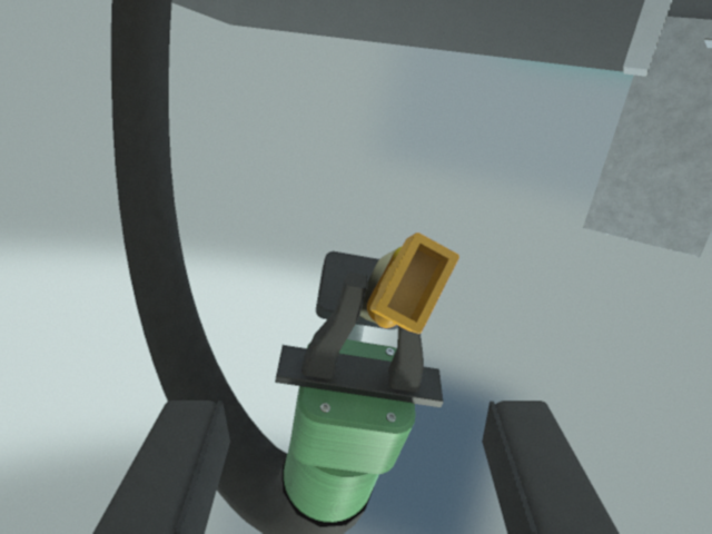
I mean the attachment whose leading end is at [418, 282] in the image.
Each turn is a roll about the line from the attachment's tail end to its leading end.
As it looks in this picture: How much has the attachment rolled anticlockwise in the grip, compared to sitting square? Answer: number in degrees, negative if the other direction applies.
-19
